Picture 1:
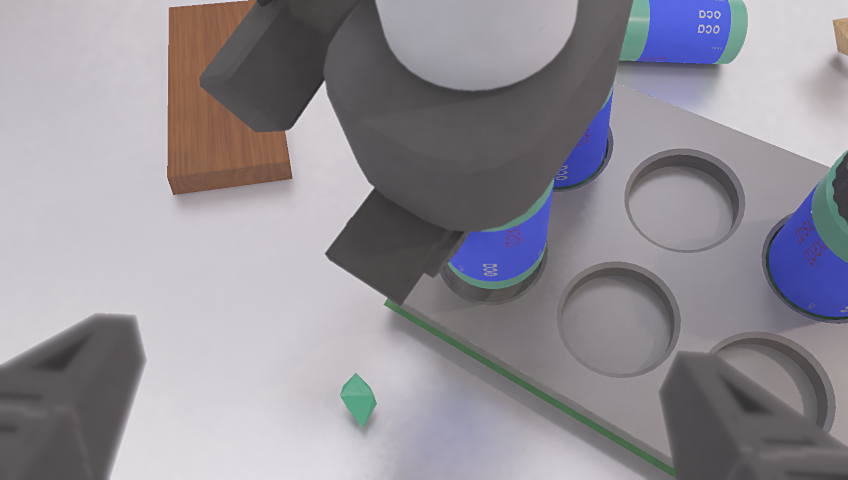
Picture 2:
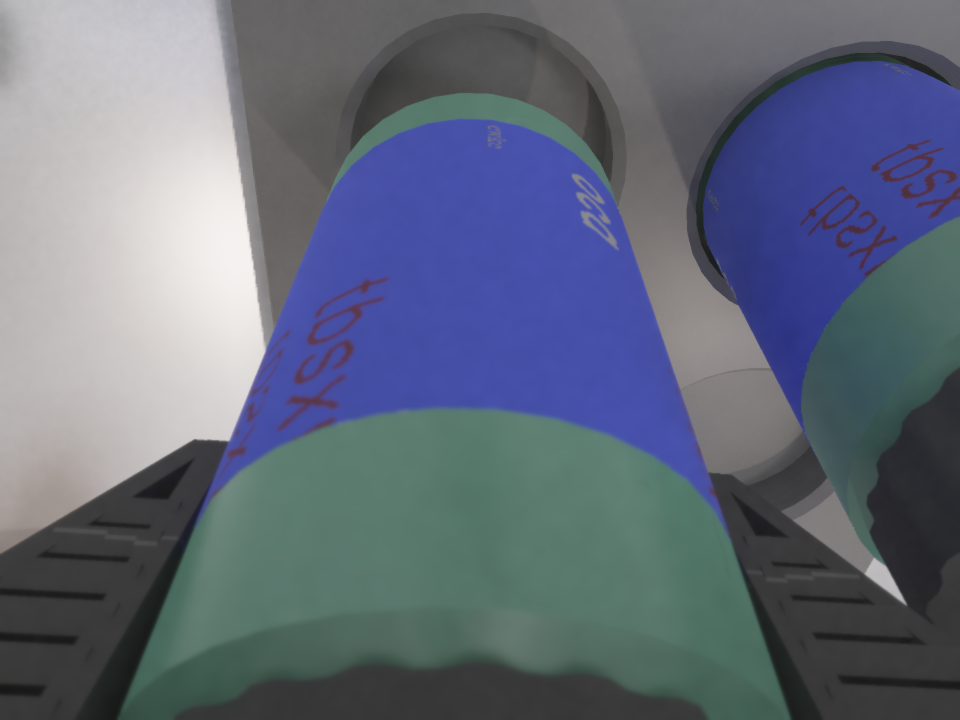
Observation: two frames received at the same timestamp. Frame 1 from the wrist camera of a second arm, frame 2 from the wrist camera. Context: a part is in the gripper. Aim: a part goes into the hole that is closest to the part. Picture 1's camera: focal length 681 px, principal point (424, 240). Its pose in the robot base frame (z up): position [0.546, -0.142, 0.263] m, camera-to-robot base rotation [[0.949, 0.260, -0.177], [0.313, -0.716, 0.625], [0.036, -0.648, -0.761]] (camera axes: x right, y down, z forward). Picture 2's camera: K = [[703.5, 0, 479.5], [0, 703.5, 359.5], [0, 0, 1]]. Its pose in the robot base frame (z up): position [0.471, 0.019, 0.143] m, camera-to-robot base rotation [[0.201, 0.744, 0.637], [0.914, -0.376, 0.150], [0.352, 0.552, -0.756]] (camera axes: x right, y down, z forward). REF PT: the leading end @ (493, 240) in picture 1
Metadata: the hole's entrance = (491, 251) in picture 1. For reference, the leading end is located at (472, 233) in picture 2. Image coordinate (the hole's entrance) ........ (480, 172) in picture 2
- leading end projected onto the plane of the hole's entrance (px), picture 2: (477, 189)
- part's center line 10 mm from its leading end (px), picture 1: (492, 231)
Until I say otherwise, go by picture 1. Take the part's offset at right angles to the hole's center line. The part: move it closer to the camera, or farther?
Farther
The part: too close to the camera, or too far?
Too close
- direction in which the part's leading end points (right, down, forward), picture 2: [0.00, -0.62, 0.79]
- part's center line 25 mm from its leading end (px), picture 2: (469, 331)
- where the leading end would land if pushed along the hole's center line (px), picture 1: (496, 255)
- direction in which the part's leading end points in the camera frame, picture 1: [0.12, 0.36, 0.92]
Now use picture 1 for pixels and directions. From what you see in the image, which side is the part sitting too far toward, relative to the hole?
The right
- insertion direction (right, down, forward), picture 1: [0.19, 0.36, 0.92]
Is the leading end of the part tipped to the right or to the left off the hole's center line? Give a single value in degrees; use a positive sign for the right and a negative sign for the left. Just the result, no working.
-3.9
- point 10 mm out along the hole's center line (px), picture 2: (477, 194)
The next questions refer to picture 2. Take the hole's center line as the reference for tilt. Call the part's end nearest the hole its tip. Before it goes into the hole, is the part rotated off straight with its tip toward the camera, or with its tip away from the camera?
It's rotated with its tip toward the camera.
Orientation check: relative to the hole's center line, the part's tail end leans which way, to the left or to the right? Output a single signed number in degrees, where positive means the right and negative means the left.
2.5
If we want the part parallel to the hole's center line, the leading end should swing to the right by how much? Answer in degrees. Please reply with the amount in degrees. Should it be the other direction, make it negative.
2.5
